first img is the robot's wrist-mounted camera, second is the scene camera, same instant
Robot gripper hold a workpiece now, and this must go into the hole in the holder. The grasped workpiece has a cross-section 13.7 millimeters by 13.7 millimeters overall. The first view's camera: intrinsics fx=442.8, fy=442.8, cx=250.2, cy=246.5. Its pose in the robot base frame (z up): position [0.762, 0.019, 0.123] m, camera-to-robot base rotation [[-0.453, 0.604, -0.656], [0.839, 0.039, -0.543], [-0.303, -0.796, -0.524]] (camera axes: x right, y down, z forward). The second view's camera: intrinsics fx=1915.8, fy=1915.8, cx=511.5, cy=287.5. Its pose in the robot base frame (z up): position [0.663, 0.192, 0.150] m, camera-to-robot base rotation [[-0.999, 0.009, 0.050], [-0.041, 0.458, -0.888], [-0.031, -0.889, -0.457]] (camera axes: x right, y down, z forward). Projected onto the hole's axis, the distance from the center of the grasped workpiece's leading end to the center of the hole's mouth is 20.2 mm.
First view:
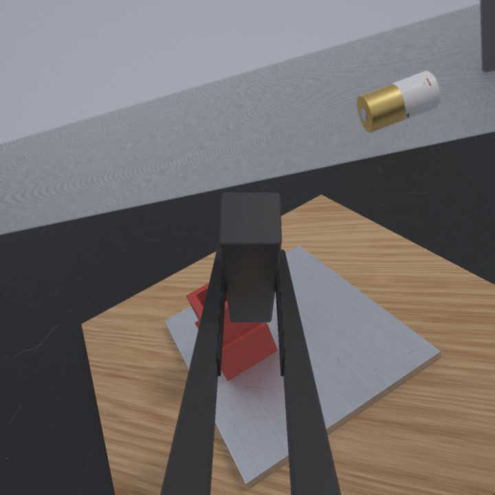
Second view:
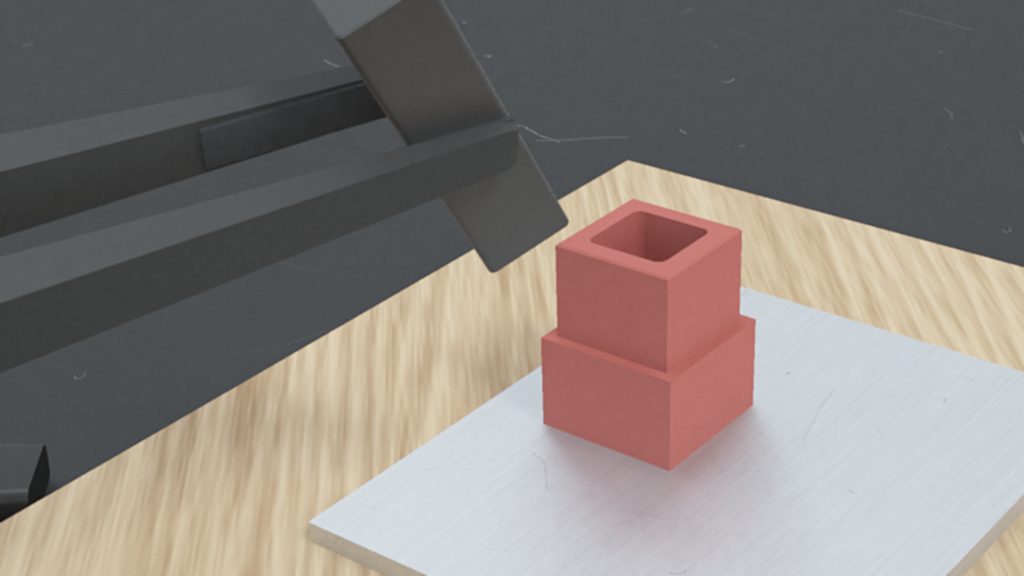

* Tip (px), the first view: (250, 302)
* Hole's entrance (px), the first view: (216, 294)
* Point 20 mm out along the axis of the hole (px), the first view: (199, 258)
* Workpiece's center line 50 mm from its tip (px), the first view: (250, 226)
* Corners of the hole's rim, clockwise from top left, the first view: (195, 295), (224, 278), (238, 294), (206, 312)
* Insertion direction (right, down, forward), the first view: [0.30, 0.80, 0.52]
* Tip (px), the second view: (511, 220)
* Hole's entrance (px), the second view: (649, 235)
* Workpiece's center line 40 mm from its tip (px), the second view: (406, 49)
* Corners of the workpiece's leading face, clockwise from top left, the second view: (453, 216), (530, 166), (572, 224), (492, 276)
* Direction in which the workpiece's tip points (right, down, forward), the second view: [0.34, 0.53, 0.78]
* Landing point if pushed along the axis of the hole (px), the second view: (515, 341)
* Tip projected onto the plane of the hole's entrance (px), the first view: (267, 344)

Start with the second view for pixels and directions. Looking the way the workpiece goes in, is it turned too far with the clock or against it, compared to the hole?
With it

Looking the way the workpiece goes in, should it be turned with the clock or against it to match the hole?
Against it

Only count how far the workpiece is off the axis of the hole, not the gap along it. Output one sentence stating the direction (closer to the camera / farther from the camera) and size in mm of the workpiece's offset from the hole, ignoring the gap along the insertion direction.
The workpiece is 36 mm closer to the camera.

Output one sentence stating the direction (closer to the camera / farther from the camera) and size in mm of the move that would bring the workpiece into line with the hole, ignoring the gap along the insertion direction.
Move it 36 mm farther from the camera.

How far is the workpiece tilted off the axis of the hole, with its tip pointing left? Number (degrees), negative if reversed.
-17.7

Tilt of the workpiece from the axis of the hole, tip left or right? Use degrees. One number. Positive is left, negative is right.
-17.7

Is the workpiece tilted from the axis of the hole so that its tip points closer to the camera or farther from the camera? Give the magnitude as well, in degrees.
Farther, 28.8 deg

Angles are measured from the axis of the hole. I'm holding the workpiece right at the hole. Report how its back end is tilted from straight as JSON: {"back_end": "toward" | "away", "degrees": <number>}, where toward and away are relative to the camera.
{"back_end": "toward", "degrees": 28.8}

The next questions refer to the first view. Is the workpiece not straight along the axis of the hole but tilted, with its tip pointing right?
No

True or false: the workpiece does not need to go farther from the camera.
False

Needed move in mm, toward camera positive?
-41 mm
